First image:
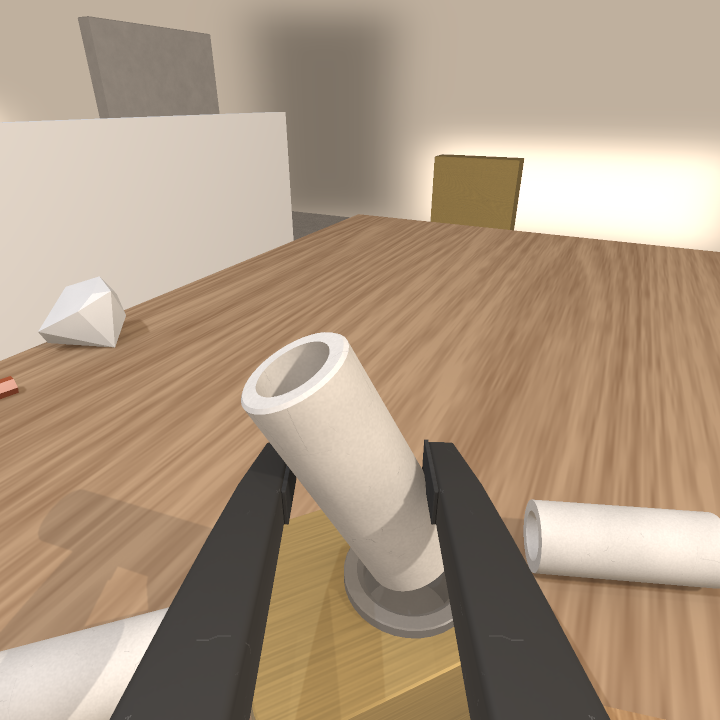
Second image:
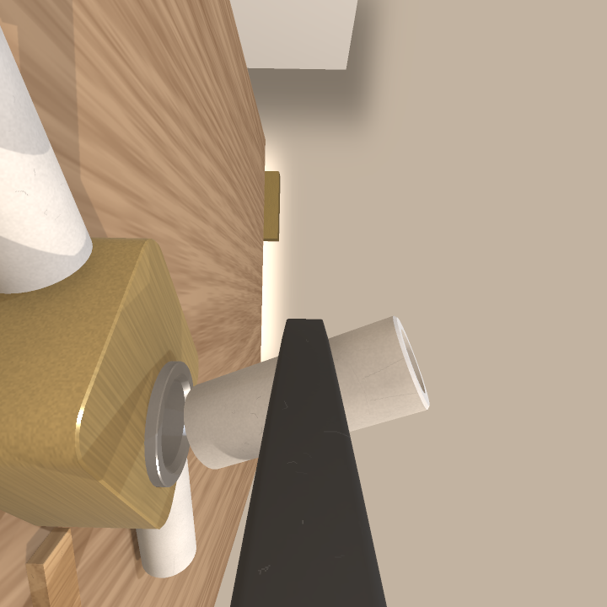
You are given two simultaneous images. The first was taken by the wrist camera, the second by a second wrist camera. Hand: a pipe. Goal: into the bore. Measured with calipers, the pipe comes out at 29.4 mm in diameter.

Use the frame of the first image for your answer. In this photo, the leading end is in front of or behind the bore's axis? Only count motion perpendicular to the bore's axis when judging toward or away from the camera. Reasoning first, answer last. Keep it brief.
The first image: leading end at (411, 545), bore at (409, 568)
The second image: leading end at (210, 424), bore at (178, 421)
Let g be the gap along the axis, d the offset away from the first image's camera, and s the offset to the right in the first image
s ≈ 0.2 mm
In the first image it looks 6.5 mm out along the axis: 0.64 g + 0.77 d = 6.5
In the second image it looks 10.8 mm out along the axis: 0.96 g + 0.23 d + 0.16 s = 10.8
Solving: g = 11.5 mm, d = -1.1 mm
Answer: In front
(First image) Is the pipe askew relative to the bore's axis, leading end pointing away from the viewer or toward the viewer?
Away
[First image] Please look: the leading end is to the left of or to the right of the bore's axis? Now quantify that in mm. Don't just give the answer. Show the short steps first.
Leading end at (411, 545), bore at (409, 568)
Gap along the axis ≈ 11.5 mm
Pushed straight in, it lands at (409, 570)
Its miss has a component of 0.6 px to the right
Scale that way ≈ 3.15 px/mm
Offset = 0.6 / 3.15 = 0.2 mm
Answer: Right, 0.2 mm
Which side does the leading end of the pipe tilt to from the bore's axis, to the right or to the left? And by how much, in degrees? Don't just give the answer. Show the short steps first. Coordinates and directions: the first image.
Leading end at (411, 545)
50 mm back along its center line: (336, 433)
If it were straight, that would be at (420, 409)
The difference has a component of 81.5 px to the left
At about 3.83 px/mm, that's 81.5 / 3.83 = 21.3 mm
Its tail end leans asin(21.3 / 50) = 25° that way, so its leading end points to the right
Answer: Right, 25°
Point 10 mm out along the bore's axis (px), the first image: (410, 546)
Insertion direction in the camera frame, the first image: [0.00, 0.88, 0.47]
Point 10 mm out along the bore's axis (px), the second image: (206, 422)
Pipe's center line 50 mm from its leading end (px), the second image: (343, 382)
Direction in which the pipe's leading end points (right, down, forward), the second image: [-0.90, 0.34, 0.27]
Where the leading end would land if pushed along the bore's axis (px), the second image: (177, 424)
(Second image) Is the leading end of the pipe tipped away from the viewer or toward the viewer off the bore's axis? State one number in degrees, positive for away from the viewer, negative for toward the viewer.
21
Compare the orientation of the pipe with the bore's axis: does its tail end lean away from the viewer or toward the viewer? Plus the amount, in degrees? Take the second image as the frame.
Toward, 21°
